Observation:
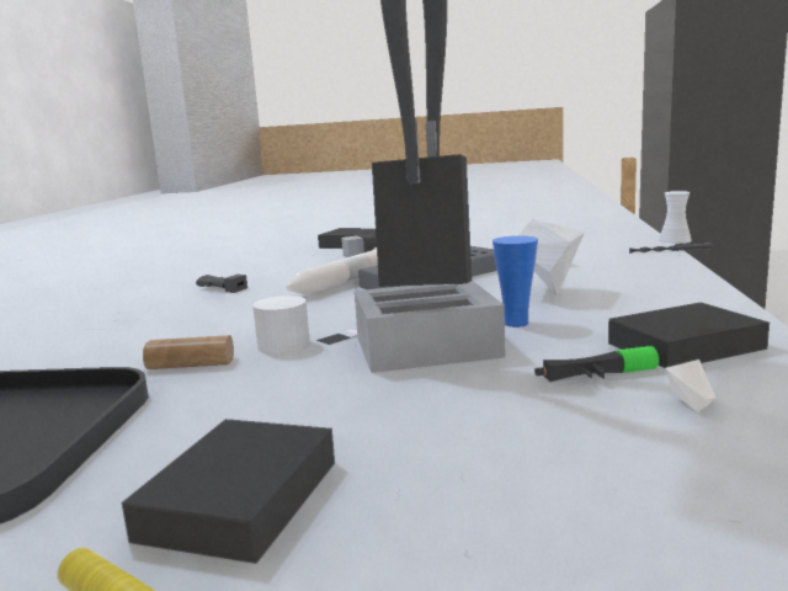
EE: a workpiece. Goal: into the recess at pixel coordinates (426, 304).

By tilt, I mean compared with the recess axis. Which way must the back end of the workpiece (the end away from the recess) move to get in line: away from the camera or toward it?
Toward it

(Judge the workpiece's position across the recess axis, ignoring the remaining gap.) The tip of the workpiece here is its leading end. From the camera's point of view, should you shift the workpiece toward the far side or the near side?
The far side

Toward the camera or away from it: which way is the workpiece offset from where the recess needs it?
Toward
